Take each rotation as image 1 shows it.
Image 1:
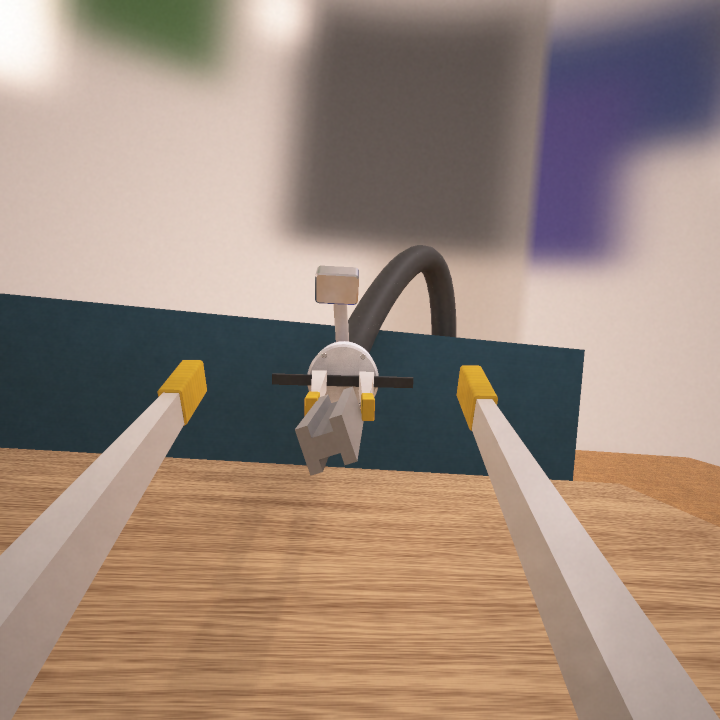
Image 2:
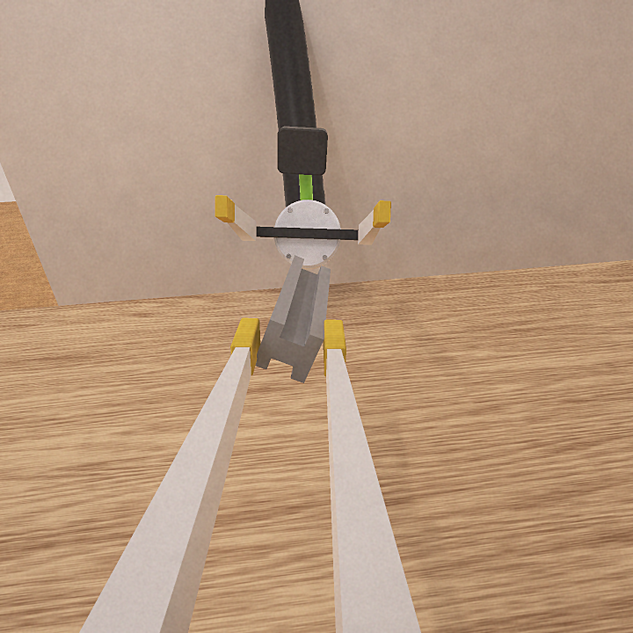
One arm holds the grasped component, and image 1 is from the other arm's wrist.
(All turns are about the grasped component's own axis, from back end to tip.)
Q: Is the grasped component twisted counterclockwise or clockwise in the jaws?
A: counterclockwise
